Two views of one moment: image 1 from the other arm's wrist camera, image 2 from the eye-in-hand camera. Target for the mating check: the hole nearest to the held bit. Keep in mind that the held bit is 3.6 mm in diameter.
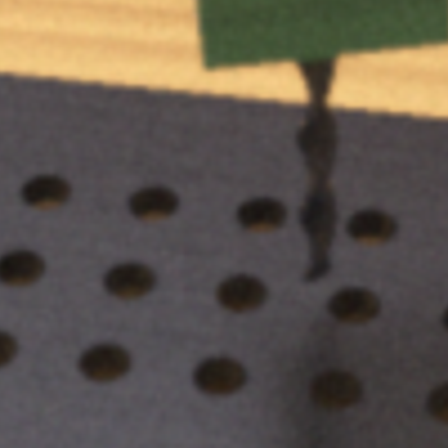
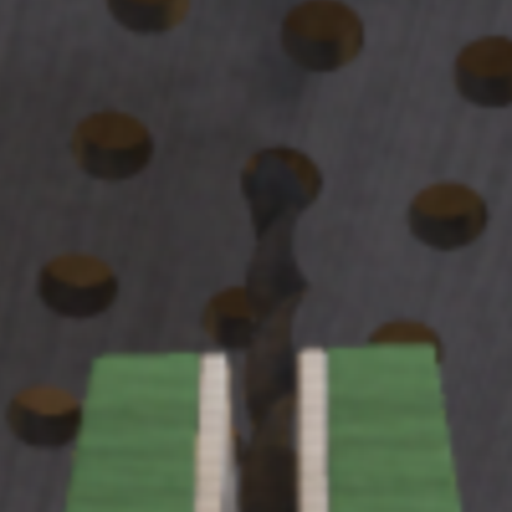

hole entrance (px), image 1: [354, 306]
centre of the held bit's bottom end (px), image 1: [317, 272]
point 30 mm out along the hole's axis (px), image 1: [355, 50]
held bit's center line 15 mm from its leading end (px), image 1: [316, 147]
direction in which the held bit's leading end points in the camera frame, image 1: [0.02, 0.68, 0.73]
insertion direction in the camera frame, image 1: [0.02, 0.68, 0.73]
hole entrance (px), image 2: [280, 181]
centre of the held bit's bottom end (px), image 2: [280, 175]
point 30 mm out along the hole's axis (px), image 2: [275, 487]
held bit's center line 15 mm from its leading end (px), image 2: [277, 322]
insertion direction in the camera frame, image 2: [-0.02, -0.58, 0.81]
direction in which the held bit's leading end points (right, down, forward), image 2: [-0.02, -0.58, 0.81]
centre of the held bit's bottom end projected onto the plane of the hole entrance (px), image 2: [280, 134]
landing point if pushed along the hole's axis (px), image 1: [318, 308]
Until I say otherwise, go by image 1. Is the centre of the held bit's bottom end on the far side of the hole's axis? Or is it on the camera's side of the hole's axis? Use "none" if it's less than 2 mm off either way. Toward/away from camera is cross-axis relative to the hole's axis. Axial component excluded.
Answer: none
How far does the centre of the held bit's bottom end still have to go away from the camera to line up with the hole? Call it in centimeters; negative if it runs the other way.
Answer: 0.02
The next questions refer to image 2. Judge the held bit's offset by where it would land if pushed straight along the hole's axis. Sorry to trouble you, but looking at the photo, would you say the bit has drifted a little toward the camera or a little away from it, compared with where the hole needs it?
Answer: toward
